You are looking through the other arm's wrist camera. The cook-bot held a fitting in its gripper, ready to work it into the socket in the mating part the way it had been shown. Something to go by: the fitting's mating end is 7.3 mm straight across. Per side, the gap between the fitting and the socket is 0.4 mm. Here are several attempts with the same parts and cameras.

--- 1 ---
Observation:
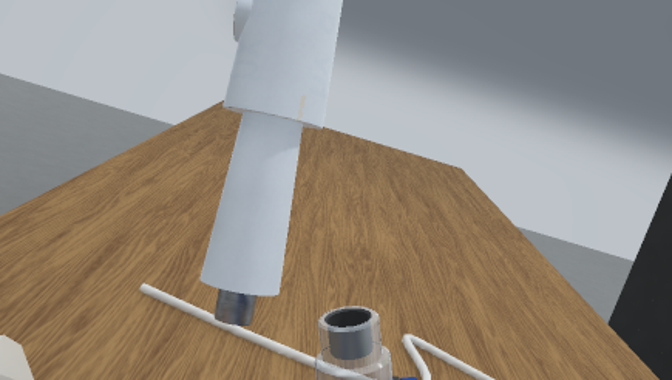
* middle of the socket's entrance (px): [348, 317]
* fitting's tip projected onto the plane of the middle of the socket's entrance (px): [234, 327]

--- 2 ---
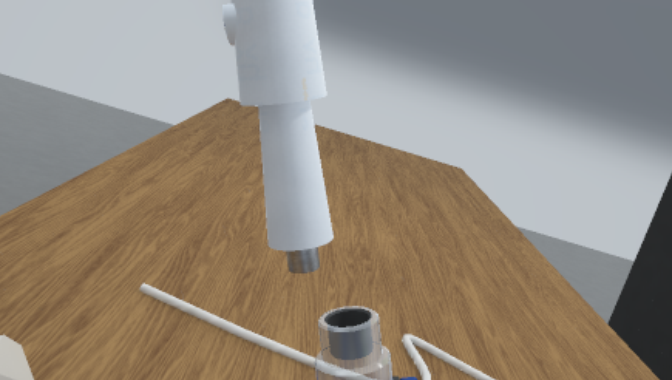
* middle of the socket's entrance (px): [348, 317]
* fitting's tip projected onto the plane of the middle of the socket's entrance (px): [304, 269]

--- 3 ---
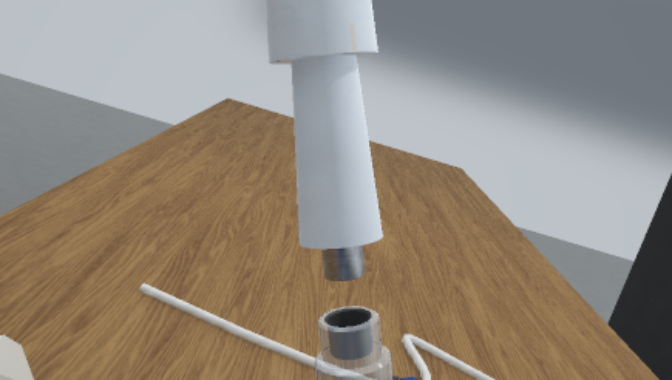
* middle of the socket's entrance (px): [348, 317]
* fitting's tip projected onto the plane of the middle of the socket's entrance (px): [349, 322]

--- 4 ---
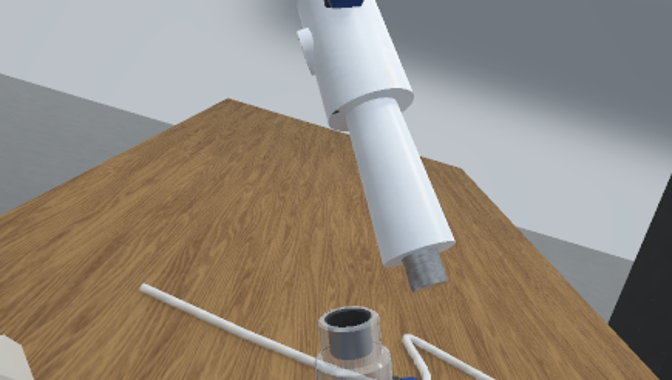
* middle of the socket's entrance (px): [348, 317]
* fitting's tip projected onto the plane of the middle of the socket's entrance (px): [431, 296]

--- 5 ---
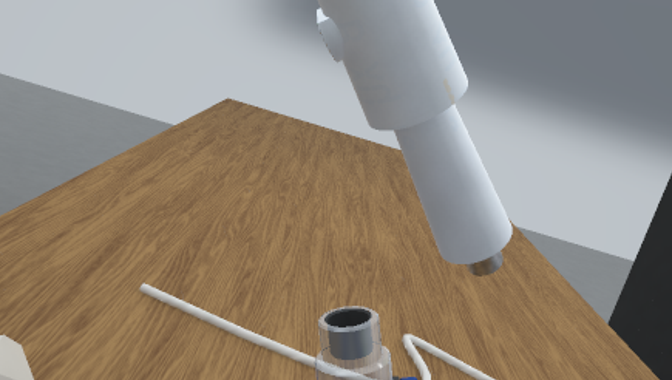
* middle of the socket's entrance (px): [348, 317]
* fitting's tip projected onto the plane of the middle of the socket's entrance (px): [486, 281]

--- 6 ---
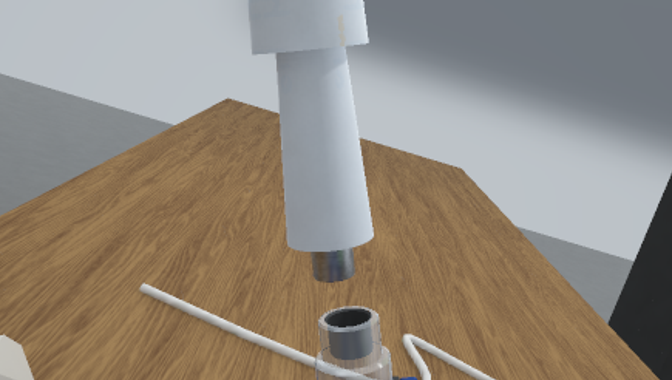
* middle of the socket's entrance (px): [348, 317]
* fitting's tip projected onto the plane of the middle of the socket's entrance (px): [340, 332]

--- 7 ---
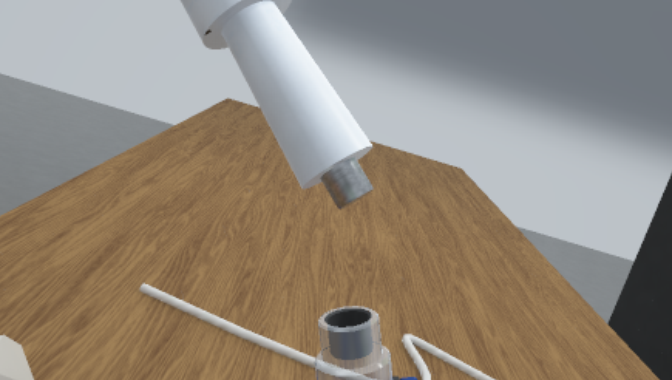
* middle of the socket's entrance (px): [348, 317]
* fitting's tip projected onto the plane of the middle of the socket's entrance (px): [367, 312]

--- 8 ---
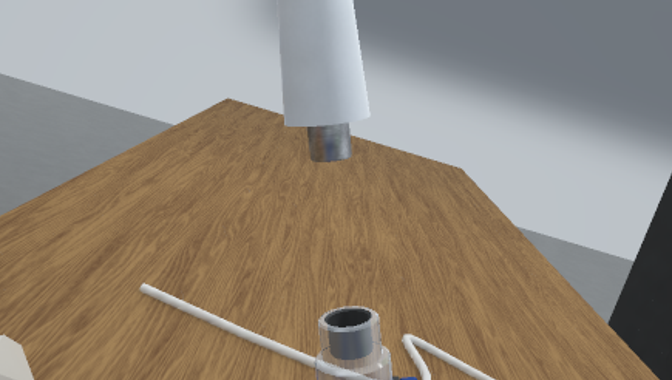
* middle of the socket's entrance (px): [348, 317]
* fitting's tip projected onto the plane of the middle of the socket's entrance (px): [348, 317]
